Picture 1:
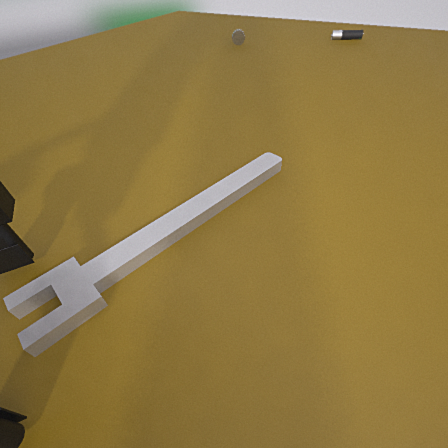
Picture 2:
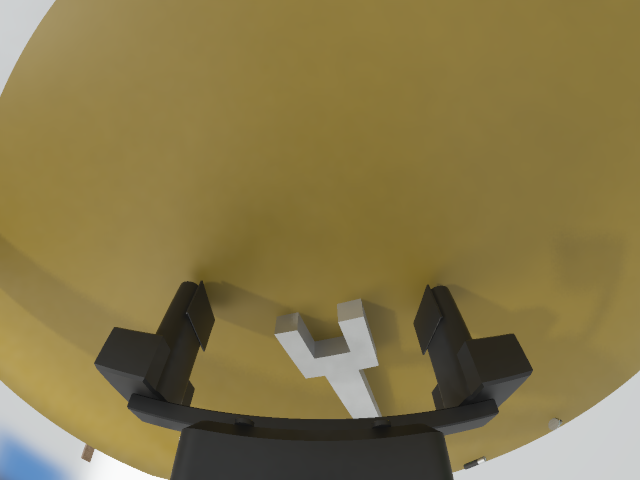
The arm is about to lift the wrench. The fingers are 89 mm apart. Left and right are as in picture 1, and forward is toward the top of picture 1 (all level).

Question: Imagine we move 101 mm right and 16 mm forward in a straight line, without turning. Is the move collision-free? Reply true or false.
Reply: false
